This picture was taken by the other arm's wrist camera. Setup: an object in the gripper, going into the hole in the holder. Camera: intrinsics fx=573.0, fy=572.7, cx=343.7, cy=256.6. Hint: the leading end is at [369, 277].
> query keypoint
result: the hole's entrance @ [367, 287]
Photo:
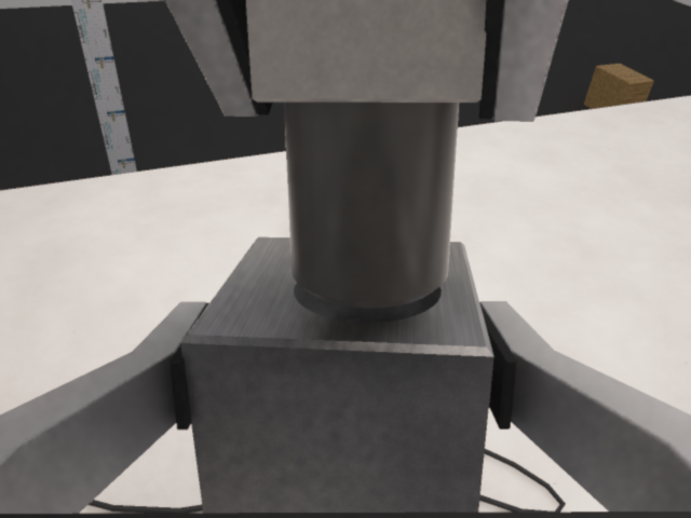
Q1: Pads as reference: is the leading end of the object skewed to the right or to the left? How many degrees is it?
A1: 0°

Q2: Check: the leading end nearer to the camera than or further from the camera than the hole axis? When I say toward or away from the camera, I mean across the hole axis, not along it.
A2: Nearer

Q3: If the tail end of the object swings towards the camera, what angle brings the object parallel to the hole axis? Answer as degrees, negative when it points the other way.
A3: 0
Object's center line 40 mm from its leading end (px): [371, 55]
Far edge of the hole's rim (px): [367, 260]
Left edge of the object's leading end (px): [303, 277]
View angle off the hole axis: 65°
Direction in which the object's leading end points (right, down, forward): [0.01, 0.93, 0.37]
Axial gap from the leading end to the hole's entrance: 6 mm
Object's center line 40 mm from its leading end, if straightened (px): [370, 55]
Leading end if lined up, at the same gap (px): [367, 262]
